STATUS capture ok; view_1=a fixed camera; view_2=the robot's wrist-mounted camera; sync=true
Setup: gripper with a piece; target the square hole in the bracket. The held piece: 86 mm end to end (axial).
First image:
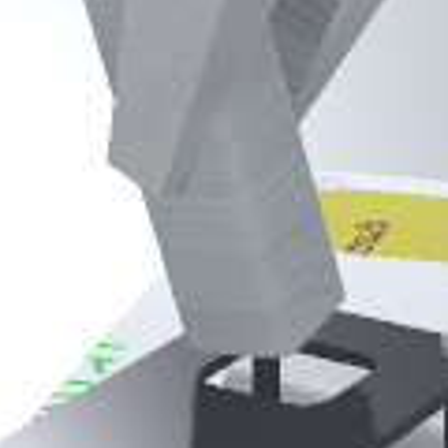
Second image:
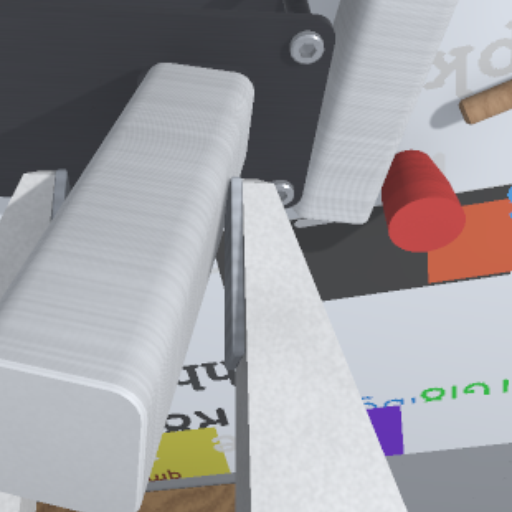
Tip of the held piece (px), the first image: [268, 322]
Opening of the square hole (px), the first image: [288, 368]
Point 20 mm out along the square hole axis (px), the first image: [287, 251]
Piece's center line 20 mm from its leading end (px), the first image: [236, 214]
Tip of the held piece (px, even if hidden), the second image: [197, 116]
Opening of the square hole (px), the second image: [193, 113]
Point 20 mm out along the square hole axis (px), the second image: [195, 173]
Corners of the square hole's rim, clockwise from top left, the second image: [137, 60], [257, 66], [243, 160], [134, 155]
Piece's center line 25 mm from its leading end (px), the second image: [170, 176]
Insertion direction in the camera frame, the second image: [0.03, -0.65, 0.76]
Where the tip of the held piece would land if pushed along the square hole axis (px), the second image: [196, 97]
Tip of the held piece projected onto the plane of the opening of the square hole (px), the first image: [268, 362]

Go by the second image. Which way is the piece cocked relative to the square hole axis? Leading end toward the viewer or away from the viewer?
Away

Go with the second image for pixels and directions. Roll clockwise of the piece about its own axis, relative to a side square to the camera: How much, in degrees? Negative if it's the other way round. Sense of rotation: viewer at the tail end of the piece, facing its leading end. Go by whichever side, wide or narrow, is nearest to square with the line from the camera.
-17

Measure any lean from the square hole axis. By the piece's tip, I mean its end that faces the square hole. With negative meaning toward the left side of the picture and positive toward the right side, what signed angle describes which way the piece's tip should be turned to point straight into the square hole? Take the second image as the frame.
-12°

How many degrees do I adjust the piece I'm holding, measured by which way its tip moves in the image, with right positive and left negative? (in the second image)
-12°

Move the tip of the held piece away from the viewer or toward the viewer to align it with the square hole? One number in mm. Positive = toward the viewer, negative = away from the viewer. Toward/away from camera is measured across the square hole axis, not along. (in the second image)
-3.9

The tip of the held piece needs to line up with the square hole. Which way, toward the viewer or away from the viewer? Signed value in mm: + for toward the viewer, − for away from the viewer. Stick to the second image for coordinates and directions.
-3.9

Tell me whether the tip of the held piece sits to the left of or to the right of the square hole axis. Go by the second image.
Right

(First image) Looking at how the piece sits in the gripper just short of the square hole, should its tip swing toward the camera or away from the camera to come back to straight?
Its tip should swing 6° toward the camera.
